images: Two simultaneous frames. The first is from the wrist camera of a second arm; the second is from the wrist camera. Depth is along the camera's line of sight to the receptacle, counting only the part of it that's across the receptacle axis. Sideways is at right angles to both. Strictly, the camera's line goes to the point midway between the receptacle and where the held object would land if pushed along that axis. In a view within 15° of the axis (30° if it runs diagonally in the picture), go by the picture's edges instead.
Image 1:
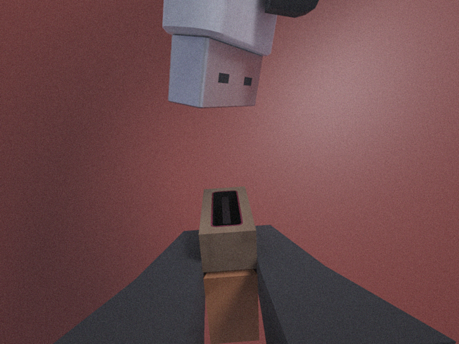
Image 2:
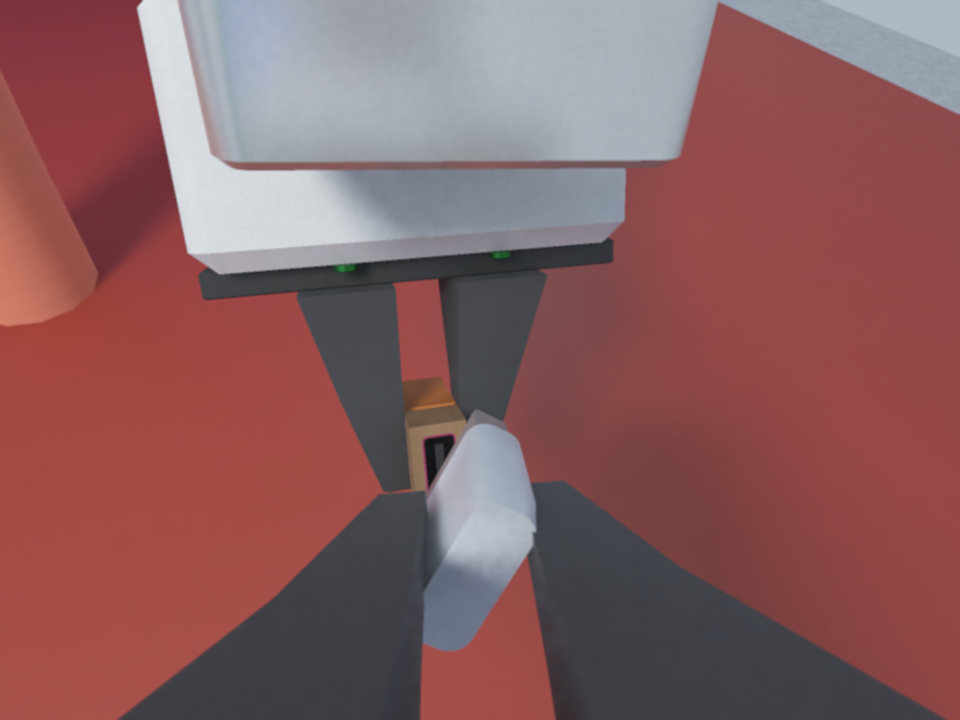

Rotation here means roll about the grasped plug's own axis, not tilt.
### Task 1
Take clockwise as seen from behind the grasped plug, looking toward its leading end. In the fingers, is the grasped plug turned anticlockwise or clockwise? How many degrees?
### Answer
32° clockwise
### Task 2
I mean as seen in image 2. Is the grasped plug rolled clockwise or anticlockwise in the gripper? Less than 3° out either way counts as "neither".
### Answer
Clockwise
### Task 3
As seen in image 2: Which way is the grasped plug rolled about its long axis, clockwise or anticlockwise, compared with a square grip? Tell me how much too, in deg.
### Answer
32° clockwise
